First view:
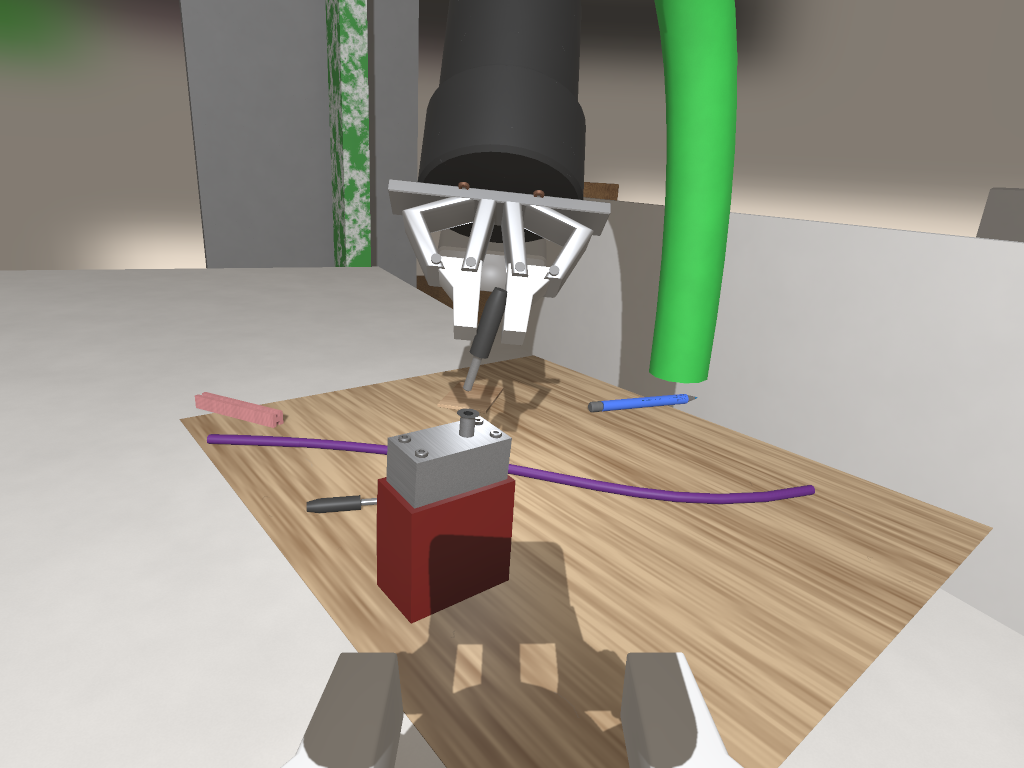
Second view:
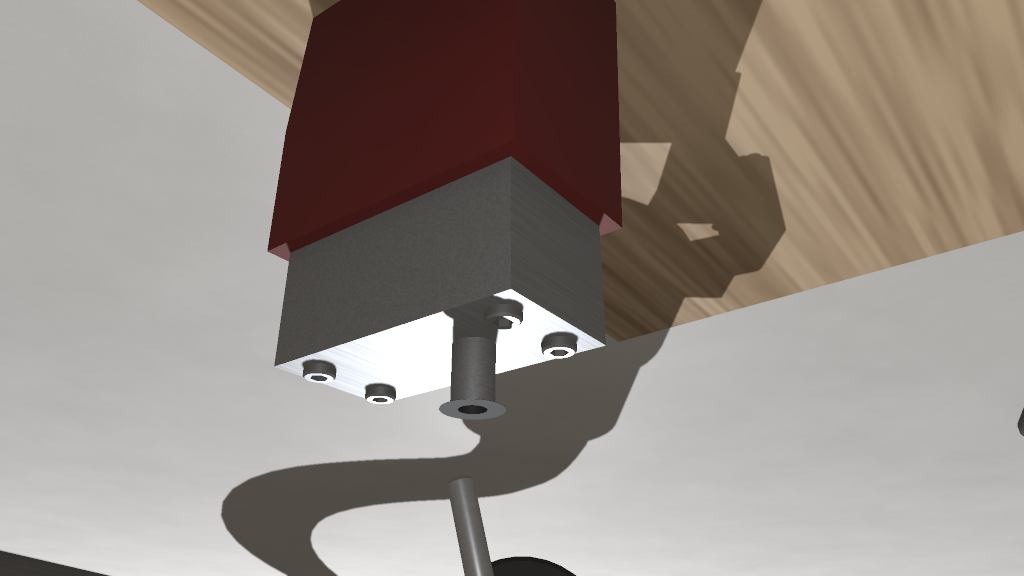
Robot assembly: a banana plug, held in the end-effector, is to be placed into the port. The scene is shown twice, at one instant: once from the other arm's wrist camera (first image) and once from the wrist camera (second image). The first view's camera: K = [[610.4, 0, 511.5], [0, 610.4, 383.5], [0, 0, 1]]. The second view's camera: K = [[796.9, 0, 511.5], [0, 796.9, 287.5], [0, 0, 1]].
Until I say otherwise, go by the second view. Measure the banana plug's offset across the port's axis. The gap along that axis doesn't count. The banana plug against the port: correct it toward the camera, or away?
away

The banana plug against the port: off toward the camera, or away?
toward the camera

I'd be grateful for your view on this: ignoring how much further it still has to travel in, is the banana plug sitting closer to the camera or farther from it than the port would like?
closer

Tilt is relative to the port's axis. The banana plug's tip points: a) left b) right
a

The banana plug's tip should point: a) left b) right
b

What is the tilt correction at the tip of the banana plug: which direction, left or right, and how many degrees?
Right, 12.9°

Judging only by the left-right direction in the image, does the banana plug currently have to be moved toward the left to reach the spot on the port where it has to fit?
No

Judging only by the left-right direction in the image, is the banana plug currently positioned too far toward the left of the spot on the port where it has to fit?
Yes
